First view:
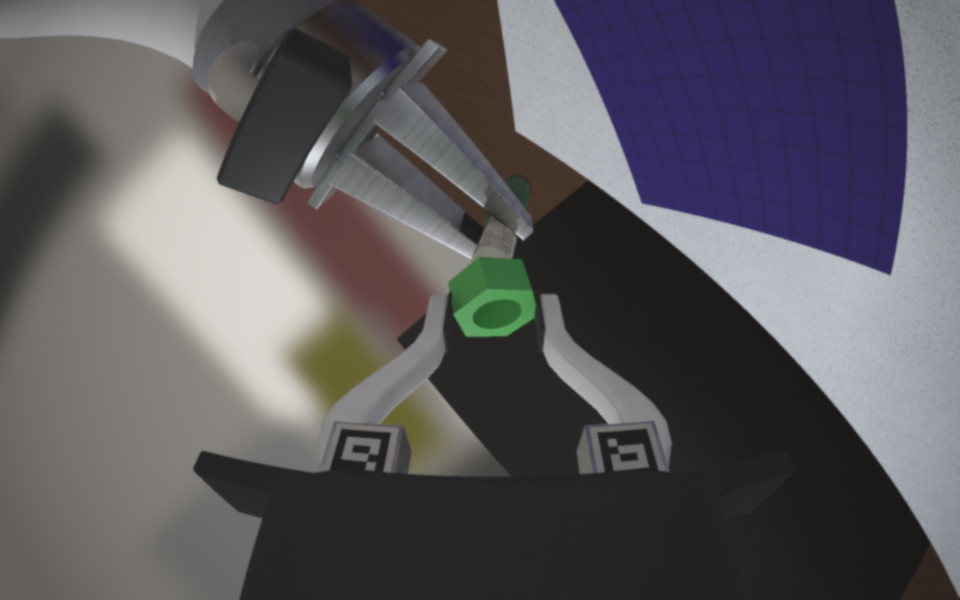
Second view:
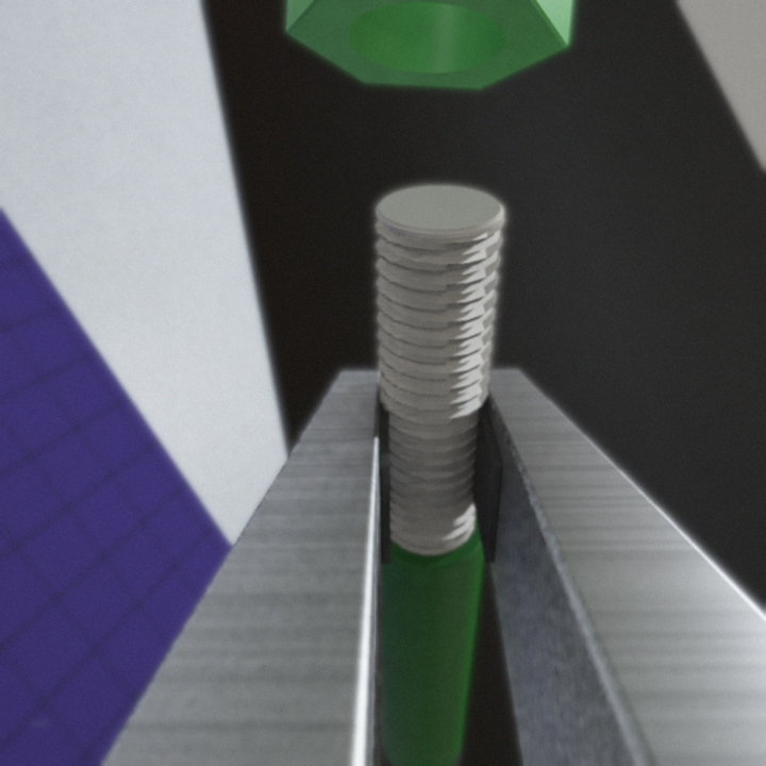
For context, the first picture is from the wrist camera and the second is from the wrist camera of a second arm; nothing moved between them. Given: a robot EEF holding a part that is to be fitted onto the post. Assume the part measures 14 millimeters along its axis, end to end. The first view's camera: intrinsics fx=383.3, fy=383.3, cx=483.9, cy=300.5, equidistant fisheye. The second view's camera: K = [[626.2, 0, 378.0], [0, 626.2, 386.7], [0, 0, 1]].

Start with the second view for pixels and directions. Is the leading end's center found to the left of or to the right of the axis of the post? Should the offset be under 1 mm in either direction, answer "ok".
left
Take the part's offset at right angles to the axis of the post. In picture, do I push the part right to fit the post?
Yes
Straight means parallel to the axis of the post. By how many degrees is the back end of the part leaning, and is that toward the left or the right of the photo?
3°, toward the right.
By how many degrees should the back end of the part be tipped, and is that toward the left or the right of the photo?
3°, toward the left.
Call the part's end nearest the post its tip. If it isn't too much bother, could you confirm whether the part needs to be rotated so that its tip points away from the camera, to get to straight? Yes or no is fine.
Yes
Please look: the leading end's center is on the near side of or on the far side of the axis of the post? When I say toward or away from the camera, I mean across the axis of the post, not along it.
far side
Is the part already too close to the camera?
No
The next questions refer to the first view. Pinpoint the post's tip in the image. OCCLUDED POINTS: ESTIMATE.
(490, 264)
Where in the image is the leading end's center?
(489, 282)
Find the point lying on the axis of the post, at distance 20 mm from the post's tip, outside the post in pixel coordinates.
(482, 288)
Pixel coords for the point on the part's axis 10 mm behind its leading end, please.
(495, 306)
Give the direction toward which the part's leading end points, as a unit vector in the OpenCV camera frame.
[-0.18, -0.79, 0.59]
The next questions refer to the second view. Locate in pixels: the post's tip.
(439, 205)
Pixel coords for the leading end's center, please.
(425, 41)
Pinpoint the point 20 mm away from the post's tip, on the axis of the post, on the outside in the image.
(446, 11)
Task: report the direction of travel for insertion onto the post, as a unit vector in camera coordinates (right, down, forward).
[0.02, 0.80, 0.60]
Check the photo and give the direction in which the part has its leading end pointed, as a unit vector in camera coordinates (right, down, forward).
[-0.07, 0.99, 0.11]
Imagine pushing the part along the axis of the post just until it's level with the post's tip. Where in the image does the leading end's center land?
(422, 202)
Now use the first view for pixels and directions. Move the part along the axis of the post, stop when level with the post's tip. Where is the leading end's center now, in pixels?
(495, 263)
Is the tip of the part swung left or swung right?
It's swung left.
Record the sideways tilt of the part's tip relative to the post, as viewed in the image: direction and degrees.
Left, 24°
